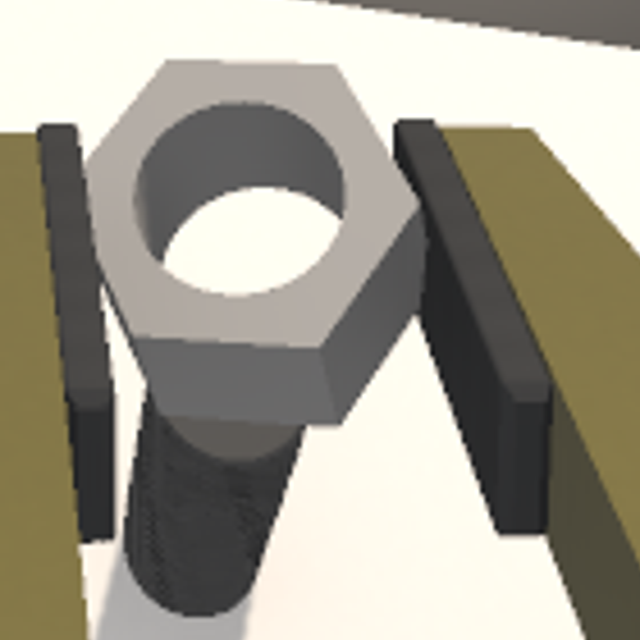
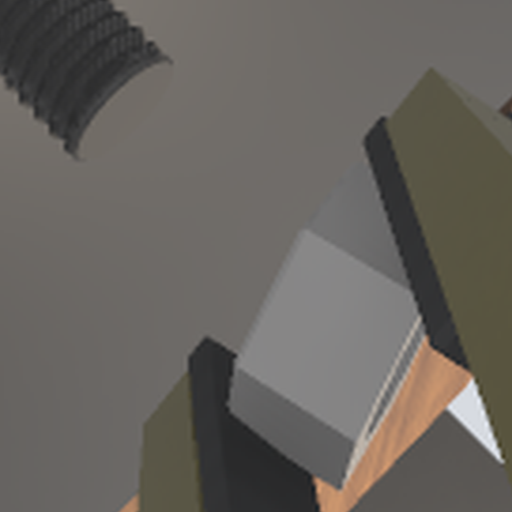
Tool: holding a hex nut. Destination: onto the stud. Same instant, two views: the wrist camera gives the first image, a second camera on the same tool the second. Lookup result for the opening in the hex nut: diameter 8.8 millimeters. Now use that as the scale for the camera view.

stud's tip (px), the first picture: (231, 380)
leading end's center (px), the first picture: (261, 280)
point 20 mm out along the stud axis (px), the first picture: (274, 206)
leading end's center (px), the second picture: (289, 286)
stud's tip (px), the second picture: (126, 111)
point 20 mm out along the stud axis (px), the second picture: (393, 388)
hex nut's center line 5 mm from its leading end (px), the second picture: (375, 339)
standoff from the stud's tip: 12.9 mm
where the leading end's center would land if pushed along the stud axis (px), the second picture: (122, 113)
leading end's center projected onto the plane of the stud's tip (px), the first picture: (234, 385)
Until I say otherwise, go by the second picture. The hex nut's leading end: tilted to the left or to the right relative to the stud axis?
left
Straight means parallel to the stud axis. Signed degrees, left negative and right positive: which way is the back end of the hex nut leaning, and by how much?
+15°
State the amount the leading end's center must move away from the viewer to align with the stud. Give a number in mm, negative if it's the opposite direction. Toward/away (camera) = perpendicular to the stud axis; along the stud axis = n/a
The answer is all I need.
+0.2
